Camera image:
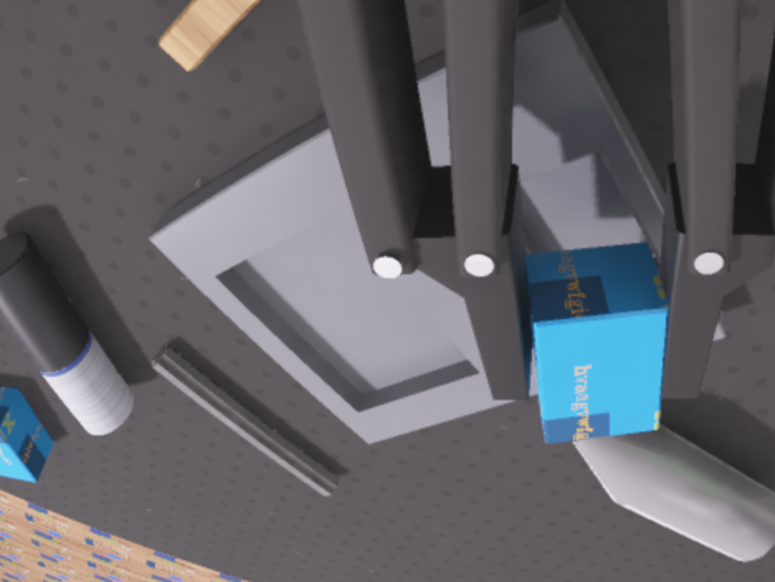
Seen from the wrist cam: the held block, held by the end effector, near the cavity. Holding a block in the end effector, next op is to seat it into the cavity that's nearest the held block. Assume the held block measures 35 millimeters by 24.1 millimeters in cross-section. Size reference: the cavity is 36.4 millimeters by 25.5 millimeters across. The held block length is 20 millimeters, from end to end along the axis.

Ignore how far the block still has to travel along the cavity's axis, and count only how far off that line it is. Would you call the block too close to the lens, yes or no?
No
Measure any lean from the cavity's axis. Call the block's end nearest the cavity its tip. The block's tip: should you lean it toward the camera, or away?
toward
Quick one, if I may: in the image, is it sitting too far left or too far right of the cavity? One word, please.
right
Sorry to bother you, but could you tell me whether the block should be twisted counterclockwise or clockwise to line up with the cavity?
Counterclockwise
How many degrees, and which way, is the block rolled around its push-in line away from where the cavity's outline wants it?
25° clockwise.
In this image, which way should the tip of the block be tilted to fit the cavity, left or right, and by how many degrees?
Right, 9 degrees
